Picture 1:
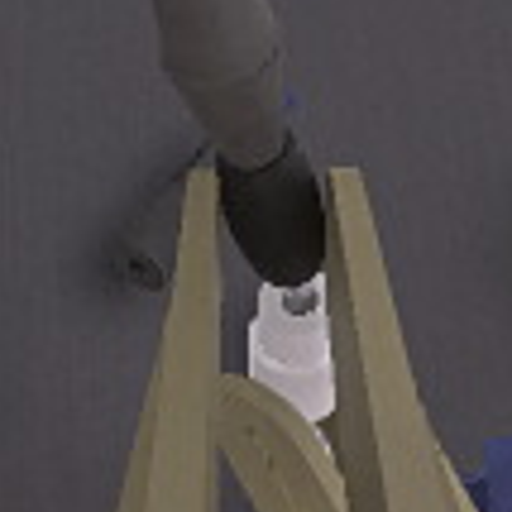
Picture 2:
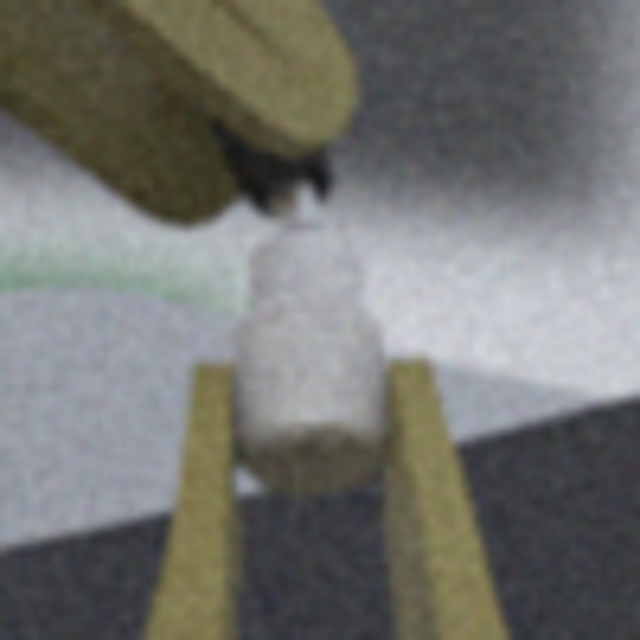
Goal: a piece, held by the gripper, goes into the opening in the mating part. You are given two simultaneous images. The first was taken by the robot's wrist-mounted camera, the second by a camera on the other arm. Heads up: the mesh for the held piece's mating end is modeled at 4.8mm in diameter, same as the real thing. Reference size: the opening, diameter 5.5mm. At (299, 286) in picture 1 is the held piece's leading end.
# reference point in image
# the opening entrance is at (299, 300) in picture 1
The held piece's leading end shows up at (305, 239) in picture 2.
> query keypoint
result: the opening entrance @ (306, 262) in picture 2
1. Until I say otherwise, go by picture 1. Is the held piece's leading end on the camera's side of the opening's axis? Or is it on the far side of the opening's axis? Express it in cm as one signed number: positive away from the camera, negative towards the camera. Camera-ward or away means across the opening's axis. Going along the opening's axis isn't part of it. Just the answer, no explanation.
0.0
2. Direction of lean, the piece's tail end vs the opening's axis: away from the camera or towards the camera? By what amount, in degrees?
Towards, 7°
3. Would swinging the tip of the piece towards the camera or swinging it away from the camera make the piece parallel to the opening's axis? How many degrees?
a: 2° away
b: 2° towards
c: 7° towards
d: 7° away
c
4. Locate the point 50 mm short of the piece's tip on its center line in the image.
(224, 54)
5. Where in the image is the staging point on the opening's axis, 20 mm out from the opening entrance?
(303, 210)
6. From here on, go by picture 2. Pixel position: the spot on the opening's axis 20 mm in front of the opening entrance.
(300, 114)
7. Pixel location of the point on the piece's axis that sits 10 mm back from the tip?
(284, 170)
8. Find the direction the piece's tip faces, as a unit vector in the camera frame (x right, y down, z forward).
[0.22, 0.68, -0.70]
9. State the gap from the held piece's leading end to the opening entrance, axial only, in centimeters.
0.3 cm
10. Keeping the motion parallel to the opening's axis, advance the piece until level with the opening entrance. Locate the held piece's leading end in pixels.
(306, 263)
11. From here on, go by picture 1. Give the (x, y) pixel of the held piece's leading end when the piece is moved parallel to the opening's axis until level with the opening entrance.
(298, 299)
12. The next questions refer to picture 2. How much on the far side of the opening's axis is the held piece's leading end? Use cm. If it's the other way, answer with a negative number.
0.0
